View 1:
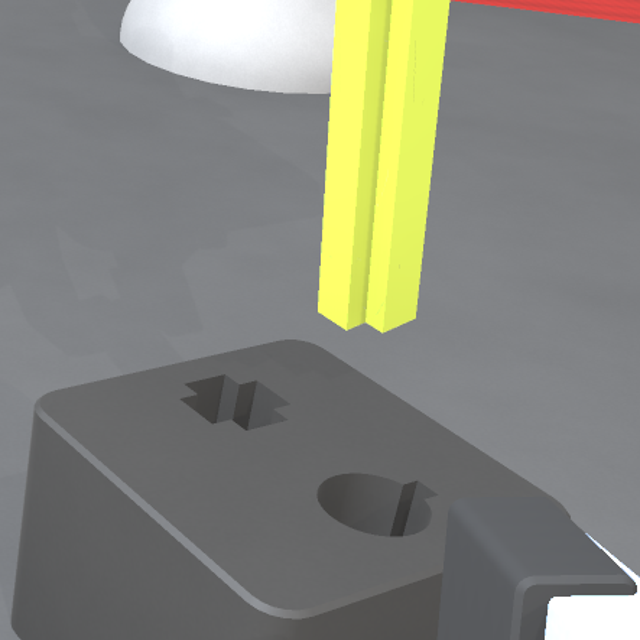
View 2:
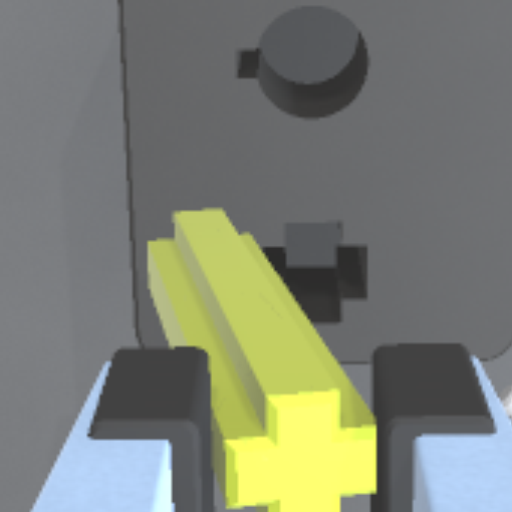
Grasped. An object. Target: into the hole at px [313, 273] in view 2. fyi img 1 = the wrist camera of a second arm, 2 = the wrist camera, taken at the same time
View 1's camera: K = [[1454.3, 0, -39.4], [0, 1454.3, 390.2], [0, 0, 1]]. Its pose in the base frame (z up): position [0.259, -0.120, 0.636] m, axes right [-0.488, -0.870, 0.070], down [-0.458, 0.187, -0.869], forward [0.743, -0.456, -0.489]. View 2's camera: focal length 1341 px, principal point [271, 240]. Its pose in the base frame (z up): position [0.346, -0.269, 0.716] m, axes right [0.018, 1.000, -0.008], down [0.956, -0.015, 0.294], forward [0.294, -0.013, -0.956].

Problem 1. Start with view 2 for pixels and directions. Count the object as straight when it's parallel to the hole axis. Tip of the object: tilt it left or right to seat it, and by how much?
Right by 11°
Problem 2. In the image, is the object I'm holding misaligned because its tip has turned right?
No
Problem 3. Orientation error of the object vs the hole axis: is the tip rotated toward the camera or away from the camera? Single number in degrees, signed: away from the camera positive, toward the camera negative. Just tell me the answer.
2
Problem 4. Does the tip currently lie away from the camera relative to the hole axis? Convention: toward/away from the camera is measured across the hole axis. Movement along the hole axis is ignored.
No
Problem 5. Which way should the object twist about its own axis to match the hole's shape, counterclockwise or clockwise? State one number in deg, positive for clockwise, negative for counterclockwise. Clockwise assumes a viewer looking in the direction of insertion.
0
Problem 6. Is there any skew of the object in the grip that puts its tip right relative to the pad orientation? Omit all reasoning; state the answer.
No
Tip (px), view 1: [366, 310]
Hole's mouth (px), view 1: [235, 401]
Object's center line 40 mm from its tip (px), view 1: [386, 72]
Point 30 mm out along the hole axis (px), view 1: [267, 230]
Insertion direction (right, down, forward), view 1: [-0.07, 0.87, 0.49]
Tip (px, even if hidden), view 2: [198, 258]
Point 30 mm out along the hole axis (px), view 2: [318, 346]
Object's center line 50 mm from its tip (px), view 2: [266, 393]
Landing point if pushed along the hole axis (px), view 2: [205, 223]
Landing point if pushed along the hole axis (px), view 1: [344, 406]
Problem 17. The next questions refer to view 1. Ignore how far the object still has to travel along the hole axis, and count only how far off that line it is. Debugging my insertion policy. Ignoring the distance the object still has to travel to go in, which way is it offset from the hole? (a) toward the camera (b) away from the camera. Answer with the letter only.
b
